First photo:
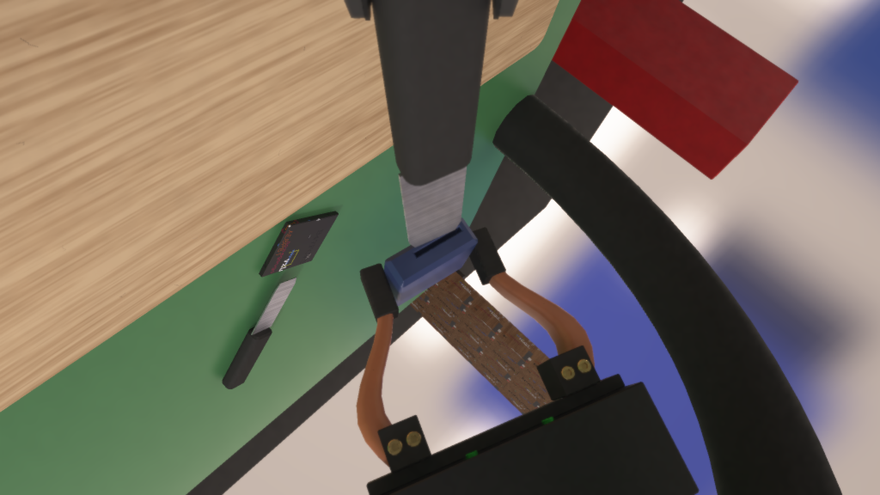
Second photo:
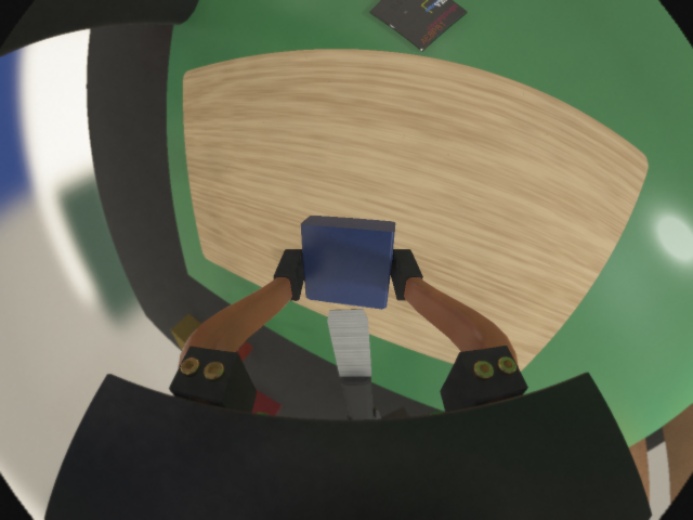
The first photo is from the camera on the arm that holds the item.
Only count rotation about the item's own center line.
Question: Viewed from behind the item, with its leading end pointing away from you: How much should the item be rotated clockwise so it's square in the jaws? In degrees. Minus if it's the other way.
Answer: +25

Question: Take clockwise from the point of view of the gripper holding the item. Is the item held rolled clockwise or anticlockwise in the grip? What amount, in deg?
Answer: 25° anticlockwise

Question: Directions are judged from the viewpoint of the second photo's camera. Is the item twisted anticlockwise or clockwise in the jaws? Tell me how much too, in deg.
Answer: 25° clockwise

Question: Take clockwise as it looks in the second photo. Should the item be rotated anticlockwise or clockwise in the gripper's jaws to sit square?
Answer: anticlockwise

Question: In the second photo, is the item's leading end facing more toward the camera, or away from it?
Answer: toward
